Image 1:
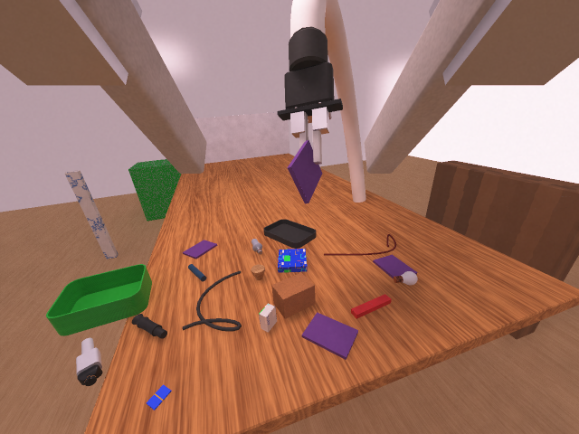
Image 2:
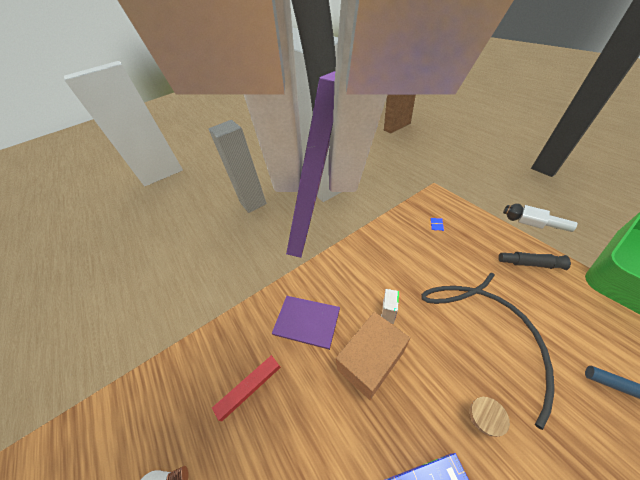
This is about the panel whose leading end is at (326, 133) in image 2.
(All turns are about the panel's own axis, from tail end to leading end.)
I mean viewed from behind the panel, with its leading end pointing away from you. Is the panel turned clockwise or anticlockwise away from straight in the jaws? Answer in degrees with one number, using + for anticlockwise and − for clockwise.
-12
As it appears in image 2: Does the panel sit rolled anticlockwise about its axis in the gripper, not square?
No
